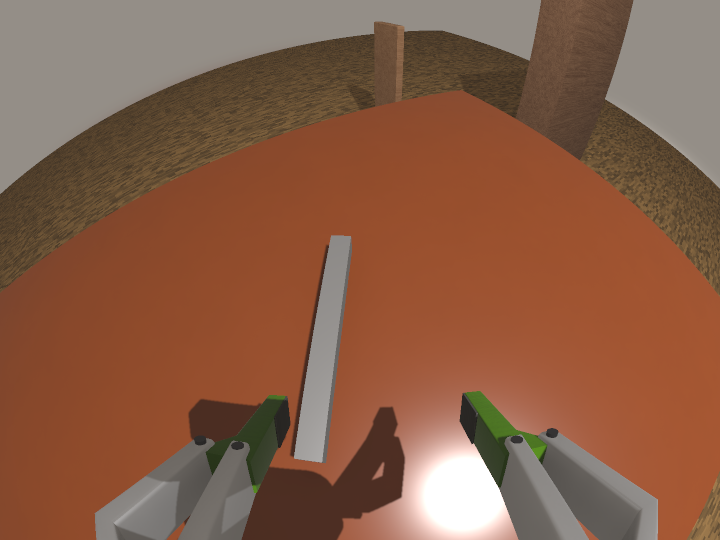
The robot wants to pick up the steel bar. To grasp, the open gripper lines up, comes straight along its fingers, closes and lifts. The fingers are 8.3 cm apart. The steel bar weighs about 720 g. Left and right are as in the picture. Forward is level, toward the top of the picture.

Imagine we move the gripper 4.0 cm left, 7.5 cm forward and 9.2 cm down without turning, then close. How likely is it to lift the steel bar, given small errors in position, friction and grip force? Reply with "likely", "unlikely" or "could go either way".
likely
